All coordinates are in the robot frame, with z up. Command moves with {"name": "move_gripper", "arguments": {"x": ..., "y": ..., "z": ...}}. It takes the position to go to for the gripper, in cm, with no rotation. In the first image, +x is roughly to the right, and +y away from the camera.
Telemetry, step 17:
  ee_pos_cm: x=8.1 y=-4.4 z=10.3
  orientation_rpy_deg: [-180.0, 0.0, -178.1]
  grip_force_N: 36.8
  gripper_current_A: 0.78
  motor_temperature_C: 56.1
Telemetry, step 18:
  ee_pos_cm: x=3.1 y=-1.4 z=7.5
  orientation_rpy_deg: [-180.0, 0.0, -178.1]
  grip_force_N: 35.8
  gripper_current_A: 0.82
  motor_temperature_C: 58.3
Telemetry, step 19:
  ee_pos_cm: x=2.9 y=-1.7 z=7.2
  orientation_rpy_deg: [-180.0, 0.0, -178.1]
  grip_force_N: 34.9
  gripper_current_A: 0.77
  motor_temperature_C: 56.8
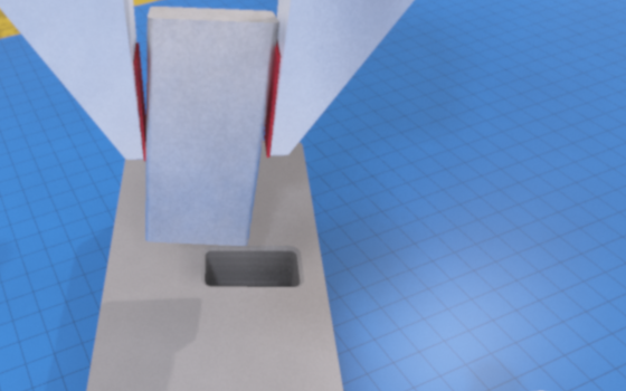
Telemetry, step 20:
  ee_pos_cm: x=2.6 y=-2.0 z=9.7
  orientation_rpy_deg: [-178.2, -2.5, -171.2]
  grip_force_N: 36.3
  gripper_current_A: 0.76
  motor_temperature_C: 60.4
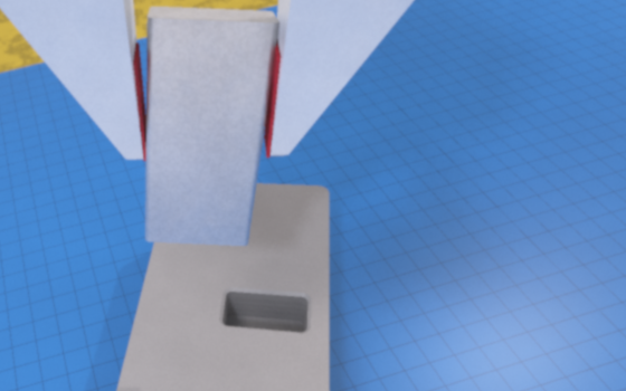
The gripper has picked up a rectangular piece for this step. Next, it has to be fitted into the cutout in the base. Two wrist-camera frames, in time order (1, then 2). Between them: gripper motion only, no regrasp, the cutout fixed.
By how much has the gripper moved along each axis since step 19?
x=-0.3 y=-0.3 z=2.5
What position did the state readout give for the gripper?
x=2.6 y=-2.0 z=9.7
